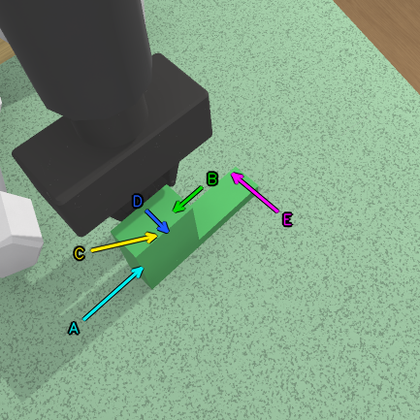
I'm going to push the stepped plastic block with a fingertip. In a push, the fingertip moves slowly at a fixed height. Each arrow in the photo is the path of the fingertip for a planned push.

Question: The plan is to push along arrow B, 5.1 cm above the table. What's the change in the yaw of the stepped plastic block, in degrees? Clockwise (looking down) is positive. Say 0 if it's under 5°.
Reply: 0
